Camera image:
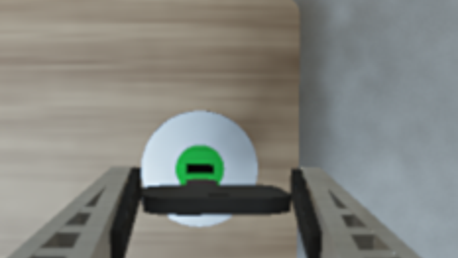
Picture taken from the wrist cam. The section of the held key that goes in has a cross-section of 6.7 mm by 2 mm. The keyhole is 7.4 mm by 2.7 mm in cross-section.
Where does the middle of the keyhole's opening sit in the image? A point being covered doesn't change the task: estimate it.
[199, 169]
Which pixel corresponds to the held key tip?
[199, 182]
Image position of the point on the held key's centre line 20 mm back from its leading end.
[207, 191]
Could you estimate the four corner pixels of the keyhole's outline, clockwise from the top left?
[185, 163], [214, 163], [214, 174], [185, 174]
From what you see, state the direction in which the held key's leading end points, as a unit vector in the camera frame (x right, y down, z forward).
[-0.11, -0.07, 0.99]
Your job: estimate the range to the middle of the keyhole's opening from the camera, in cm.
20.9 cm
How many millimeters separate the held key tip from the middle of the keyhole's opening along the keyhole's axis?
Unclear from nearly end-on: probably 10 to 31 mm. A look from the side would help.
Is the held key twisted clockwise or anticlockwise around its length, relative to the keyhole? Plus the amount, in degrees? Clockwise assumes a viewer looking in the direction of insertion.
0.2 degrees clockwise
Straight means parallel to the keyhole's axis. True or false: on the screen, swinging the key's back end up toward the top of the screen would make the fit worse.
True
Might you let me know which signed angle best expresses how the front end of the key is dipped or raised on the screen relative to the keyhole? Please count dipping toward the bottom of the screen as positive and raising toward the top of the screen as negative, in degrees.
+2.3°
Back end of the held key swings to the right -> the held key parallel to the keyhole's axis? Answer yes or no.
No
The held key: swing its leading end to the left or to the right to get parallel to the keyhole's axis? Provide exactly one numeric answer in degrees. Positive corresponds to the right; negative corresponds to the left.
4.5
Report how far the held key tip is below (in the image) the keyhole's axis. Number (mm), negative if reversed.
0
